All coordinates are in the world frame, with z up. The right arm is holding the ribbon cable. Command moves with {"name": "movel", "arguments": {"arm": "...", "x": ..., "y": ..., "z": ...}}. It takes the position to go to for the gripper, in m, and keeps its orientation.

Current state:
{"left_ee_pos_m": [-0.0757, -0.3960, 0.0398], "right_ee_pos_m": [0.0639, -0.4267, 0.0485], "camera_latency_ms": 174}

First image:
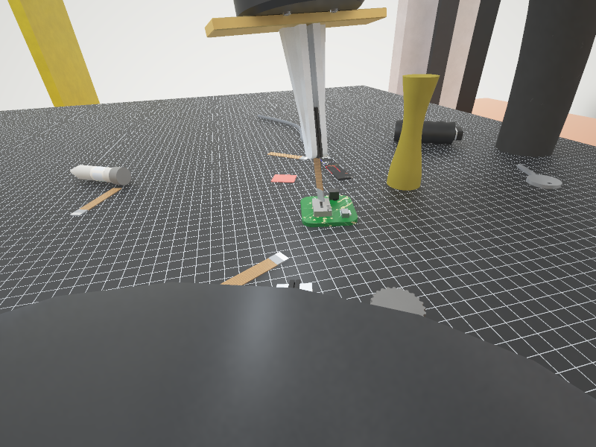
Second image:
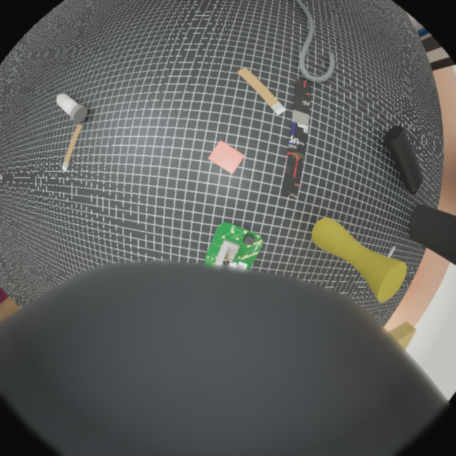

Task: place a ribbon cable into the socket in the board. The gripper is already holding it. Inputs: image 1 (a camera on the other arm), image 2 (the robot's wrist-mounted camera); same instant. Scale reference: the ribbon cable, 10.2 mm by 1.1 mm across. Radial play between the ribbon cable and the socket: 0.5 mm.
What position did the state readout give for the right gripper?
[0.0639, -0.4267, 0.0485]
